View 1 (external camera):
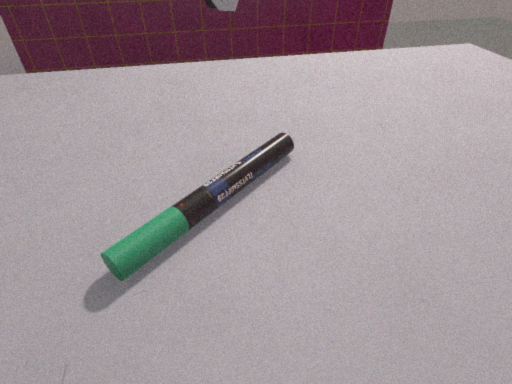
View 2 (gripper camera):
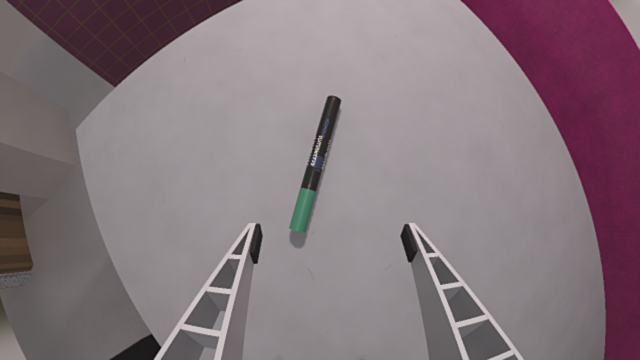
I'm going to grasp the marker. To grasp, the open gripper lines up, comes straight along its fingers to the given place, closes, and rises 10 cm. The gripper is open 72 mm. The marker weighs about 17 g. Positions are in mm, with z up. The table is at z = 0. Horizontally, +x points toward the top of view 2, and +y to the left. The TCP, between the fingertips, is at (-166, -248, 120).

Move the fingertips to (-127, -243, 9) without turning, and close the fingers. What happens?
It's held firmly, and lifts cleanly.

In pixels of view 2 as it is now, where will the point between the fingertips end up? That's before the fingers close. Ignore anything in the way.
(318, 183)

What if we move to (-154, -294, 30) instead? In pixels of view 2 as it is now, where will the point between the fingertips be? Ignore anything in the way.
(376, 210)

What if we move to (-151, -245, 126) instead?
(328, 198)

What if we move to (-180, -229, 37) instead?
(302, 241)

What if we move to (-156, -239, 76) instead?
(315, 212)
